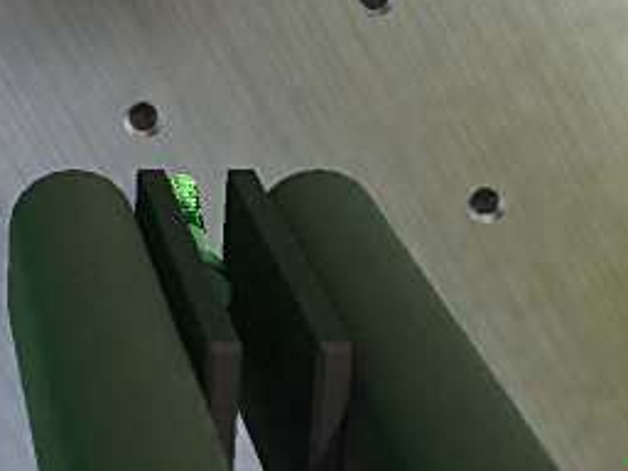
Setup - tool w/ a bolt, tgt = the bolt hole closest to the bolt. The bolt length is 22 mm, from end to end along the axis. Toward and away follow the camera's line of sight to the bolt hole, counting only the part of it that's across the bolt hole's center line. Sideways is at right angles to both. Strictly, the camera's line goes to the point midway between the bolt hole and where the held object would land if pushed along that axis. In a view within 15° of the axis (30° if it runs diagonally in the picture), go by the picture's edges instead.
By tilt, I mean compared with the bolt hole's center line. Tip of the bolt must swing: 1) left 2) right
1
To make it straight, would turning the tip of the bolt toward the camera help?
Yes
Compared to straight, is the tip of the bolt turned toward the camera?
No
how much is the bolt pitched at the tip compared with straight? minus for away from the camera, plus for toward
-8°
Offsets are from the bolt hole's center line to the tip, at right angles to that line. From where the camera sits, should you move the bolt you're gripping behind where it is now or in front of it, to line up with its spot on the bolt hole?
Behind
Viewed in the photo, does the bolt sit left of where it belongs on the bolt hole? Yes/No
No
